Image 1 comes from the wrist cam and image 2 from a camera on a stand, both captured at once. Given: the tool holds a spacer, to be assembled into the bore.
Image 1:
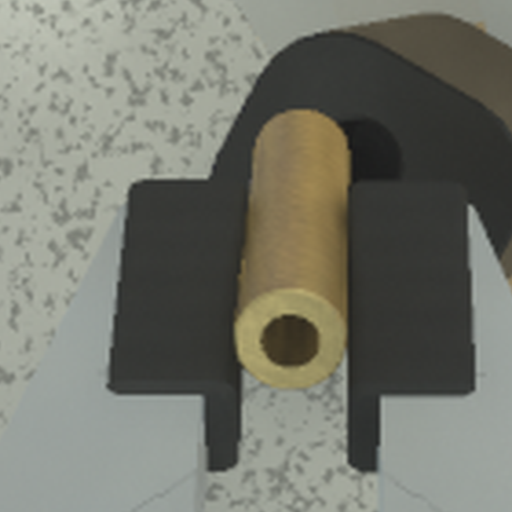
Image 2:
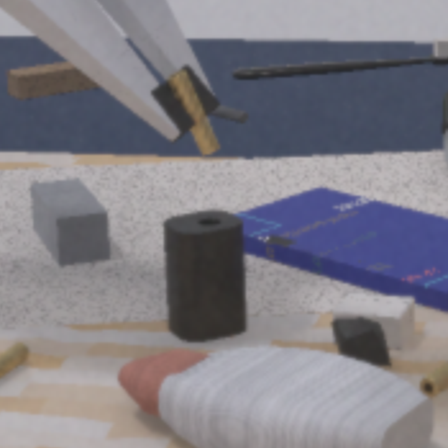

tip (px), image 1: (301, 153)
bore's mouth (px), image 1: (353, 165)
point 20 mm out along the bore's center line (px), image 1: (284, 196)
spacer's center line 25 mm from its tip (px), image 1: (291, 320)
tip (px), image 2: (210, 150)
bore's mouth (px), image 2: (209, 221)
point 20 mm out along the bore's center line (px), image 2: (207, 162)
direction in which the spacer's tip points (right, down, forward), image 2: [0.39, 0.89, 0.25]
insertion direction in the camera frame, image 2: [0.03, 0.98, 0.21]
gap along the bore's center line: 25.3 mm
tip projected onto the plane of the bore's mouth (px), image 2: (214, 225)
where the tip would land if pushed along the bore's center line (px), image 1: (387, 120)
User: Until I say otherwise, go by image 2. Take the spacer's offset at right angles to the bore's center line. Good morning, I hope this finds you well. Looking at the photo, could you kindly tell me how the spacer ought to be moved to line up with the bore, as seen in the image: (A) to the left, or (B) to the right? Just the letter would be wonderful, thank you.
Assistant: A
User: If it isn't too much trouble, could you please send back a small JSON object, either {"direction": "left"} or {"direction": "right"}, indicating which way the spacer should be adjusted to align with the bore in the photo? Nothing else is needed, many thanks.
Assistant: {"direction": "left"}
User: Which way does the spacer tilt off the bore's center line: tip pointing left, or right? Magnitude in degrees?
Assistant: right, 21.3 degrees
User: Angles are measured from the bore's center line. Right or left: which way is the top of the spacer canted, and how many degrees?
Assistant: Left, 21.3 degrees
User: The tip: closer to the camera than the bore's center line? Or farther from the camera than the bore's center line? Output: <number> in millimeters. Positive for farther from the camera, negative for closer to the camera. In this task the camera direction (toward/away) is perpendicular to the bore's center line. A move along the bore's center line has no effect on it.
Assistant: -4.5
